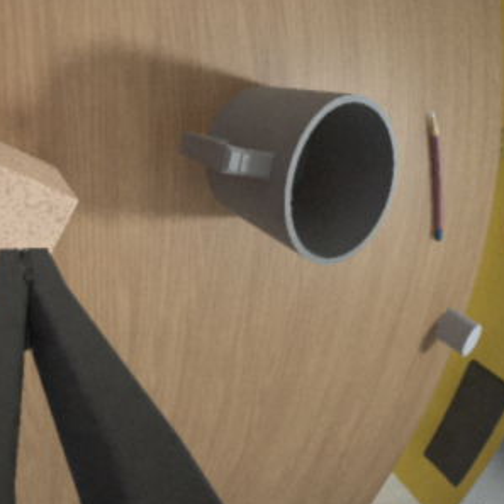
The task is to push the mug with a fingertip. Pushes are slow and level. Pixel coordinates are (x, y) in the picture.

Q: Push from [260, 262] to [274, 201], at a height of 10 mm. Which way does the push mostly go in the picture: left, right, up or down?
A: up

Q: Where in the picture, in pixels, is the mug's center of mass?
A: [285, 162]

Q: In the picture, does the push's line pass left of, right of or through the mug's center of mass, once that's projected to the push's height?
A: Right of it

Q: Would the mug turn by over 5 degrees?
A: Yes
